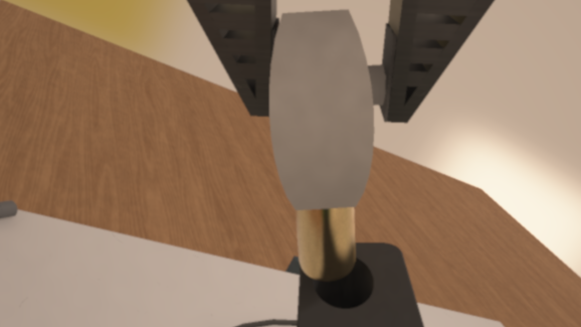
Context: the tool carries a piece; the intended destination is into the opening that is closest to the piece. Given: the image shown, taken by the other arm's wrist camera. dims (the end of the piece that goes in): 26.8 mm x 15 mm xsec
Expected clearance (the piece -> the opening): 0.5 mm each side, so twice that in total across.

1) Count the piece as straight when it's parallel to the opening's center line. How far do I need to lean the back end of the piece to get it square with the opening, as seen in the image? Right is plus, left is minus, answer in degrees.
3°

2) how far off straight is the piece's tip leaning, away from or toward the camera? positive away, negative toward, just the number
-5°

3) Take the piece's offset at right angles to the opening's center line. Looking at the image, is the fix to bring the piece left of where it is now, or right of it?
The fix is to bring it right.

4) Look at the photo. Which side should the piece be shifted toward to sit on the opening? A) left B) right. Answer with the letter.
B

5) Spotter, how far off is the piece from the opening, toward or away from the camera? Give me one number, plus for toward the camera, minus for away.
-4 mm

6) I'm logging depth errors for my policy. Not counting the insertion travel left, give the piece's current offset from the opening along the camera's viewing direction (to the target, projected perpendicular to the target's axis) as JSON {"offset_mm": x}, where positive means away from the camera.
{"offset_mm": 4}

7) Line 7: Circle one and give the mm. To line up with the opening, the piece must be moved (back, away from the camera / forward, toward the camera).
Forward, toward the camera, 4 mm
